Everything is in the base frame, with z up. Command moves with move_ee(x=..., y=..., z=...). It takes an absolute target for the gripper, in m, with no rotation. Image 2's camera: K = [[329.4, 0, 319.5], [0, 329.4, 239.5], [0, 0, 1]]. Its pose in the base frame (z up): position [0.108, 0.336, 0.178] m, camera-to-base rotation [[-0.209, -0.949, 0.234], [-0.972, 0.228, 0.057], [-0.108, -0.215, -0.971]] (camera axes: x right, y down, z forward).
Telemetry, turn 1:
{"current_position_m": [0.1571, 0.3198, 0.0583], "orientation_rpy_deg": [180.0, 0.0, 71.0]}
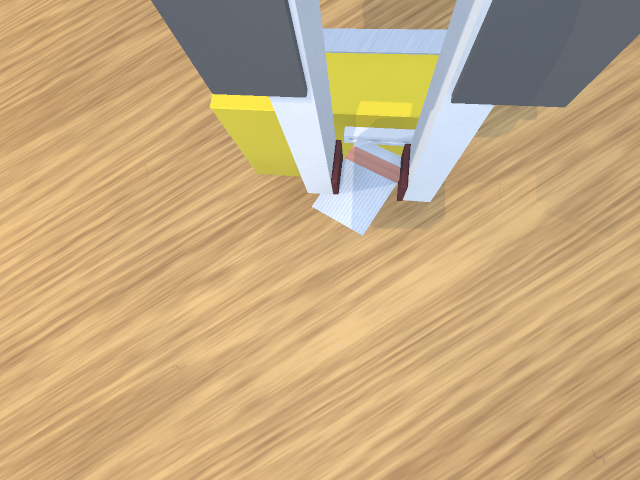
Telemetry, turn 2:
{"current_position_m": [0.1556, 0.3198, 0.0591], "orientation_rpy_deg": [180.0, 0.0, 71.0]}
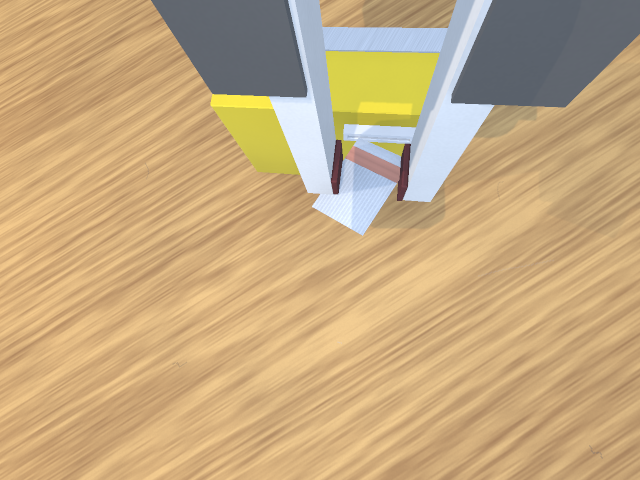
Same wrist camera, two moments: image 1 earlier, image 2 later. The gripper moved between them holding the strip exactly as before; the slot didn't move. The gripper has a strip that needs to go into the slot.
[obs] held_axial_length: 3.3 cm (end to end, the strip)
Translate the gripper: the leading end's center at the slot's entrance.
move_ee(x=0.1627, y=0.3199, z=0.0547)
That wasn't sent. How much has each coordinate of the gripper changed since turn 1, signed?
[-0.0015, 0.0000, 0.0008]
